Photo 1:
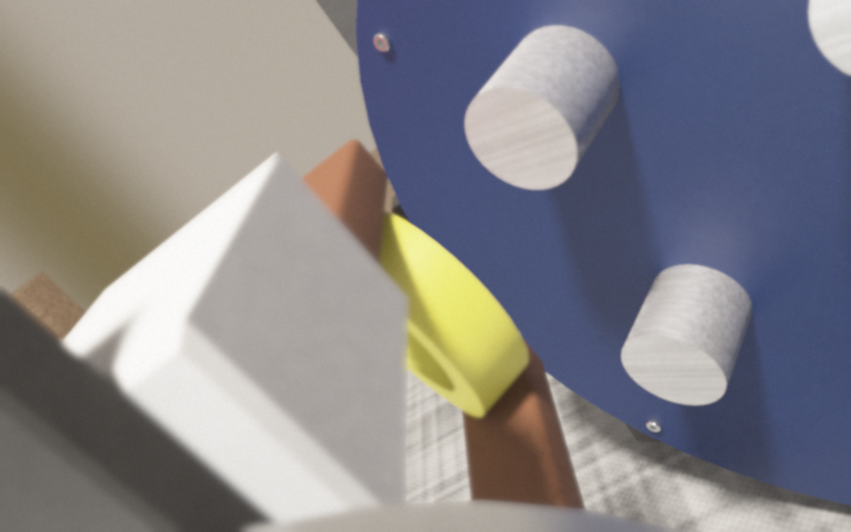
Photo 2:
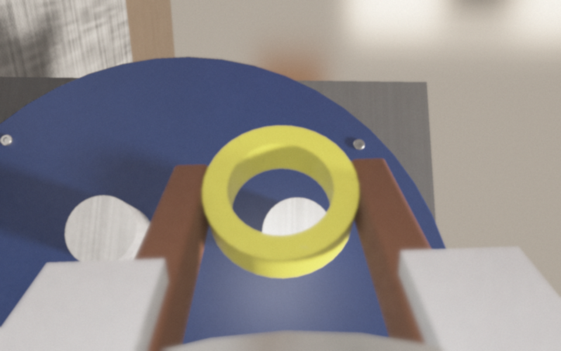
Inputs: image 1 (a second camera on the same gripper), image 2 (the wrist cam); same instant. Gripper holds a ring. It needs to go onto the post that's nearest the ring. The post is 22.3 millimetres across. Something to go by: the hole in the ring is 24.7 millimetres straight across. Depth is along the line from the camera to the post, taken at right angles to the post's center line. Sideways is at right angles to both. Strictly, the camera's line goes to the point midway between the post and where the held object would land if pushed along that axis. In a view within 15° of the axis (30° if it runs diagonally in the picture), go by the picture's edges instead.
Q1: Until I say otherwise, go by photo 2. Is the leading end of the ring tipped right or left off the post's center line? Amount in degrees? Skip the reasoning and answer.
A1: 1 deg right
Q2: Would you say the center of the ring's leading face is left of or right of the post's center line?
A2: left
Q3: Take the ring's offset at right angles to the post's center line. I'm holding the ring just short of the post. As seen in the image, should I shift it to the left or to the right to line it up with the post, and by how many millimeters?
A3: To the right, 5 mm
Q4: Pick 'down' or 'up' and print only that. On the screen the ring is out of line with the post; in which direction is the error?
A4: up
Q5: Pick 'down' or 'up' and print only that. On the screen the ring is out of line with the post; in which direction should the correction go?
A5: down
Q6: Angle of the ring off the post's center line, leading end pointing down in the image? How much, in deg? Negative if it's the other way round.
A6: 20
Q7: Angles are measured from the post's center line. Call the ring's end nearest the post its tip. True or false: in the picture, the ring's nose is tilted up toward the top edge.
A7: False
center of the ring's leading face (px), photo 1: [441, 289]
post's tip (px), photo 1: [519, 140]
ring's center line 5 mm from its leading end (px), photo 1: [421, 311]
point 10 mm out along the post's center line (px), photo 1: [494, 174]
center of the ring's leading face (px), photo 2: [281, 209]
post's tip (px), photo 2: [297, 232]
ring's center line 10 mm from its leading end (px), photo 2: [280, 188]
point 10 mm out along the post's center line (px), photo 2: [299, 228]
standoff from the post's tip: 33 mm
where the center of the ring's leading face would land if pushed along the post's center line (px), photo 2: [280, 226]
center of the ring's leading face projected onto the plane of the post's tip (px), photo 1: [527, 166]
